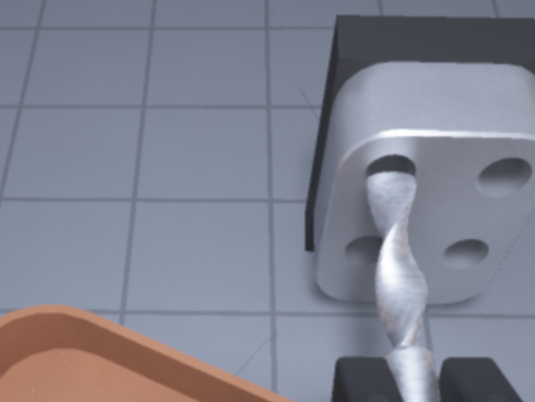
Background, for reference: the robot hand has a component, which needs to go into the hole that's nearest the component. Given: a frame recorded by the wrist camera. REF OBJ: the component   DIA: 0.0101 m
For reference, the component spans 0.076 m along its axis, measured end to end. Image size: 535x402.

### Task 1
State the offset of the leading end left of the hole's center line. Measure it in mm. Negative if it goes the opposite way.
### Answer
-0.1
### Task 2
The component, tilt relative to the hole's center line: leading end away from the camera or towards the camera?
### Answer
towards
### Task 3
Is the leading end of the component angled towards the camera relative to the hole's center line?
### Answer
yes
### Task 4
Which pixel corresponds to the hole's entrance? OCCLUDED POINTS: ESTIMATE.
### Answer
[389, 174]
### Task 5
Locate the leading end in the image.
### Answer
[390, 179]
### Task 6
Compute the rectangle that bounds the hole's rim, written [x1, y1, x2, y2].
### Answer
[363, 154, 415, 193]
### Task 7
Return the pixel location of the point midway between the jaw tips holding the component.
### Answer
[408, 389]
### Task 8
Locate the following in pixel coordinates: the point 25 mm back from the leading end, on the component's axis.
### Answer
[399, 280]
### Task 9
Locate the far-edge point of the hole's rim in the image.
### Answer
[391, 193]
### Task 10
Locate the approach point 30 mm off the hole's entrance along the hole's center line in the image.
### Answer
[399, 286]
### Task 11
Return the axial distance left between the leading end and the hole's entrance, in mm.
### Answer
1.7
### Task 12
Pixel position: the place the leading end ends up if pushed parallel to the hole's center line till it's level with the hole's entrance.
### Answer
[389, 173]
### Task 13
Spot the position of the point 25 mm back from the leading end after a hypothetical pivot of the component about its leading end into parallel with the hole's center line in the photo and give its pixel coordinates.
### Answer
[398, 272]
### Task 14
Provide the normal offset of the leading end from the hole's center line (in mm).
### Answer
0.4
